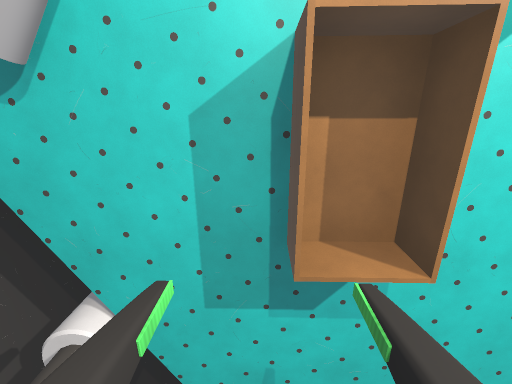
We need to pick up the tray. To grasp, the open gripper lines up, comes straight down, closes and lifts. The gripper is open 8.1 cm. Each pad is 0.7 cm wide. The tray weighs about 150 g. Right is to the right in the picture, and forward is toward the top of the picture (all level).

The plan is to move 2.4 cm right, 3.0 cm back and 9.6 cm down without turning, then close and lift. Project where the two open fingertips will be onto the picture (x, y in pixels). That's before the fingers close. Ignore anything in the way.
(243, 240) and (338, 241)

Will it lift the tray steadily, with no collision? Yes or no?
Yes

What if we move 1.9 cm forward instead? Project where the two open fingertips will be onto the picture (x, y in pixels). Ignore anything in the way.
(168, 250) and (357, 252)

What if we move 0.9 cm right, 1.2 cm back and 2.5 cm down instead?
(206, 274) and (350, 276)

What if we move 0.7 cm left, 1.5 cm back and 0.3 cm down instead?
(163, 308) and (331, 311)

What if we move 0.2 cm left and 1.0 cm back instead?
(172, 304) and (347, 307)

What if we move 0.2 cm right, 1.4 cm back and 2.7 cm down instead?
(196, 275) and (338, 277)

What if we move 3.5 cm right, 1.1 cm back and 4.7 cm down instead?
(254, 251) and (381, 253)

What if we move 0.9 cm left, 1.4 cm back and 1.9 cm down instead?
(171, 283) and (320, 286)
